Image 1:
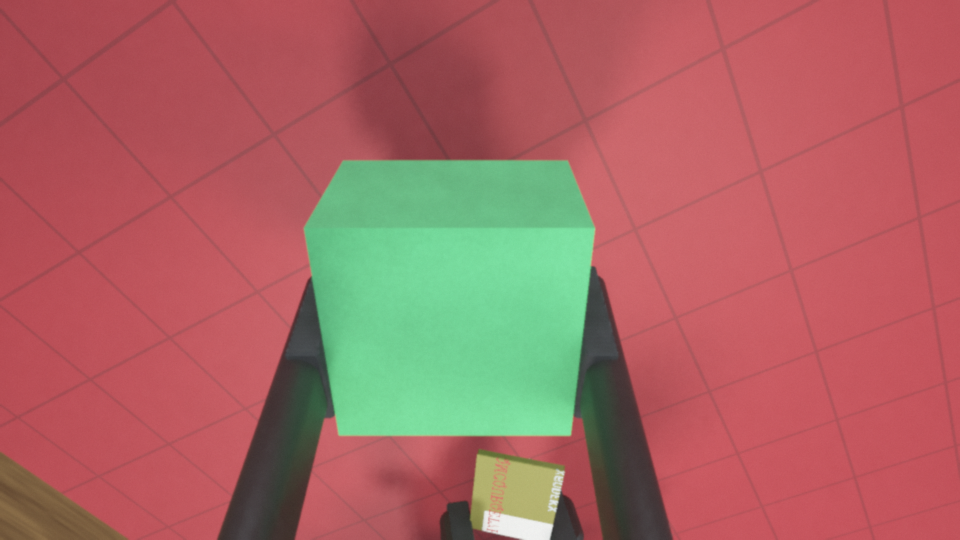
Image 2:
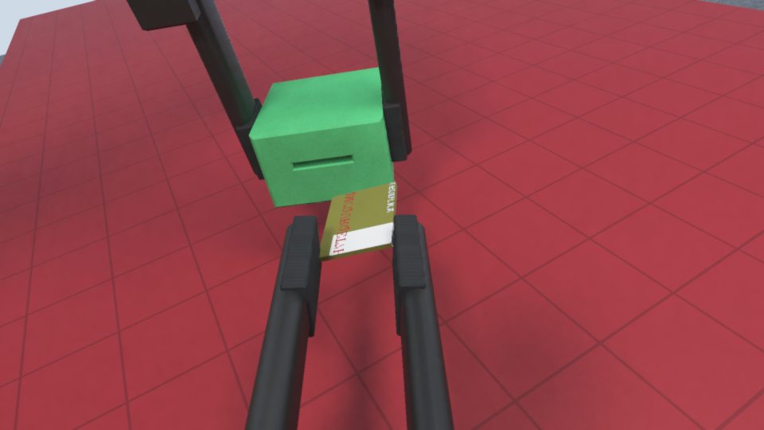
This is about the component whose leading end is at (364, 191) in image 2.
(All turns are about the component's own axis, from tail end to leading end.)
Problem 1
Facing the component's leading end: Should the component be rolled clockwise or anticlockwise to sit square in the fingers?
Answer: Anticlockwise
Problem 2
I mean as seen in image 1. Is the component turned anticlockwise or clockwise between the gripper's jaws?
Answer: Clockwise
